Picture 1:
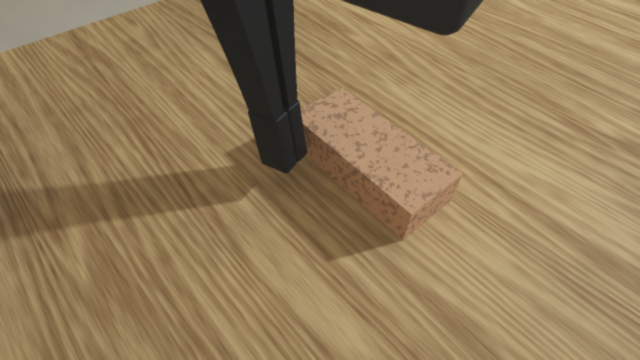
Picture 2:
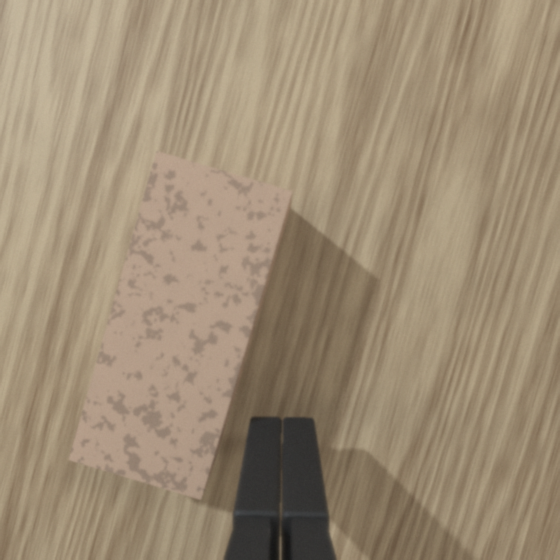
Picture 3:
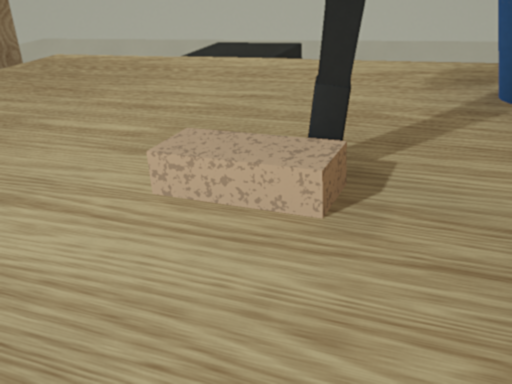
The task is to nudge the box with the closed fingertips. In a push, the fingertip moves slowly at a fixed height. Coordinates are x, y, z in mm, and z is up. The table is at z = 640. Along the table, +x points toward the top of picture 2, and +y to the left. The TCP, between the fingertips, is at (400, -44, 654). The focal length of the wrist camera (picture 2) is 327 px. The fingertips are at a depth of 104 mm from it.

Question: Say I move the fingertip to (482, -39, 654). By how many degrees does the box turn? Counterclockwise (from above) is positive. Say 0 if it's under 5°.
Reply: 15

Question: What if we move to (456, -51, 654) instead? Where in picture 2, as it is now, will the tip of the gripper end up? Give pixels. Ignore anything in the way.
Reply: (305, 266)

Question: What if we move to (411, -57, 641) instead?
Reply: (319, 393)

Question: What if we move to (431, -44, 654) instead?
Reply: (281, 346)

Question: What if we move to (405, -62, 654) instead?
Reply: (337, 427)

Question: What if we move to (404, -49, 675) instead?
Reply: (301, 468)
